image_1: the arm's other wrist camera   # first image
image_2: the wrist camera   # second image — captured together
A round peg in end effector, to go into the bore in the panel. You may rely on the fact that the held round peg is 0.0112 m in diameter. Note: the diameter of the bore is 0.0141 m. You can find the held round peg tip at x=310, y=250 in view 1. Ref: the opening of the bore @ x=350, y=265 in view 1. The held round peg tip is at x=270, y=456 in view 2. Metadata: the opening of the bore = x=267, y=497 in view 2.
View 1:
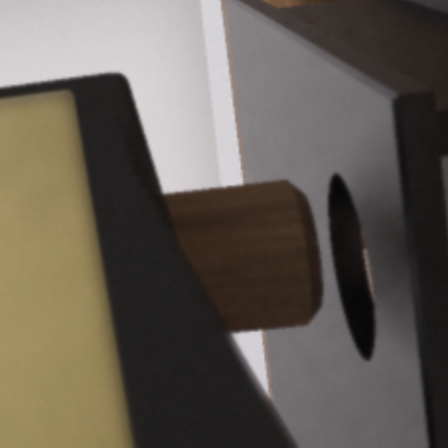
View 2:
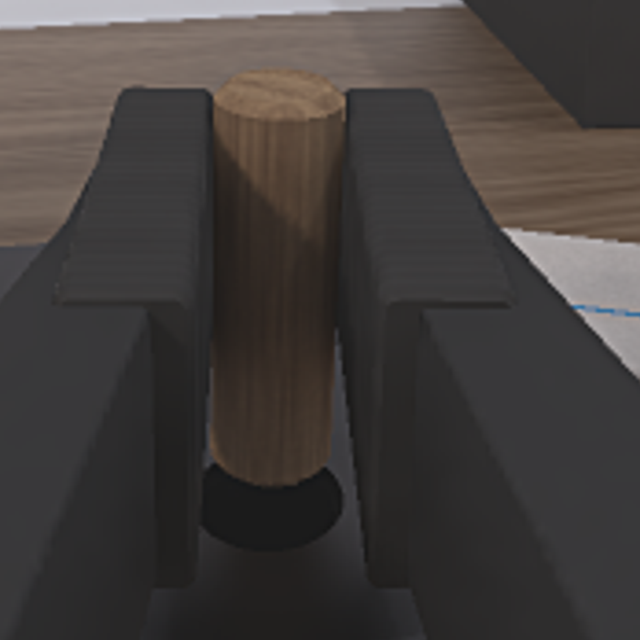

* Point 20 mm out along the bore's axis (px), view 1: x=85, y=299
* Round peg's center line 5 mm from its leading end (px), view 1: x=245, y=257
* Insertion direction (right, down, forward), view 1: [0.99, -0.13, -0.04]
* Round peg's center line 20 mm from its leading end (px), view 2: x=275, y=260
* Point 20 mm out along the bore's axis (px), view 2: x=269, y=302
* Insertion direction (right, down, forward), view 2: [-0.01, 0.96, 0.28]
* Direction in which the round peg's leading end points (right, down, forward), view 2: [-0.02, 0.96, 0.27]
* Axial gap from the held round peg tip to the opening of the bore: 2.4 mm
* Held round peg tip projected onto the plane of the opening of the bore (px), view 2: x=270, y=477
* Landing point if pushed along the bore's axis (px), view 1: x=341, y=246
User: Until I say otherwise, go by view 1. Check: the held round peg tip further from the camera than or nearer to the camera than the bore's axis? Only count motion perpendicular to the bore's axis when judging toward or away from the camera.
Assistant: Further
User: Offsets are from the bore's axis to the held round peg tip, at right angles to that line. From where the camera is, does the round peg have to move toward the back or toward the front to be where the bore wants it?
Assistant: front
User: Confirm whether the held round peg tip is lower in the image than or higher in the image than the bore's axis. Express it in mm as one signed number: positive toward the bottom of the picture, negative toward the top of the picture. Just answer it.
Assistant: -1.5
